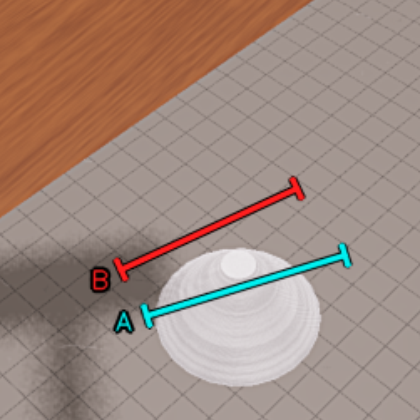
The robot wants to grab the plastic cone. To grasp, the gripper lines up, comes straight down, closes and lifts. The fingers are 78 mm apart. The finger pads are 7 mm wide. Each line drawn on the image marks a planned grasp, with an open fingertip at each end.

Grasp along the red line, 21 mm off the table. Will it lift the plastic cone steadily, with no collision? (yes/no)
no
